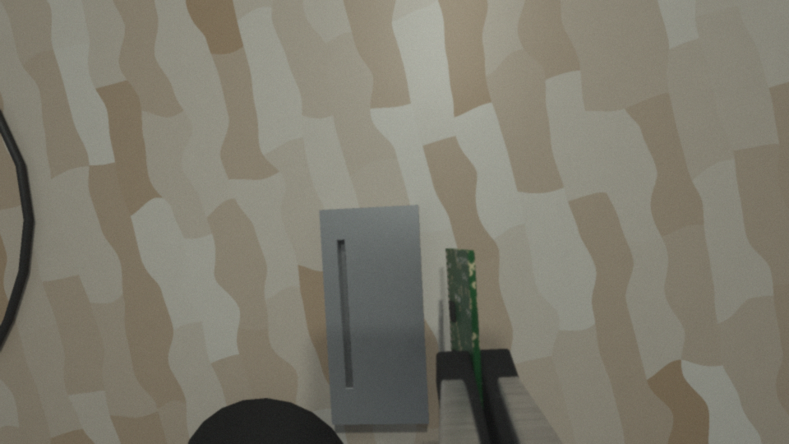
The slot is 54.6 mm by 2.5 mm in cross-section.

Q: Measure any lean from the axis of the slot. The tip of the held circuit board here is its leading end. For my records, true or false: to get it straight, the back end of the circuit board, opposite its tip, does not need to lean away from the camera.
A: False

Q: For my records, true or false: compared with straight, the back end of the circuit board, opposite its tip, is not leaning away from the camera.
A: True

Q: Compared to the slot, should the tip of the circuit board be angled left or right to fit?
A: Right.

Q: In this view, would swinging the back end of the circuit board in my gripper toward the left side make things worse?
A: No

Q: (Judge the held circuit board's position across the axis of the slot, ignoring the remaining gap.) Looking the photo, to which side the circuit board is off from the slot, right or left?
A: Right
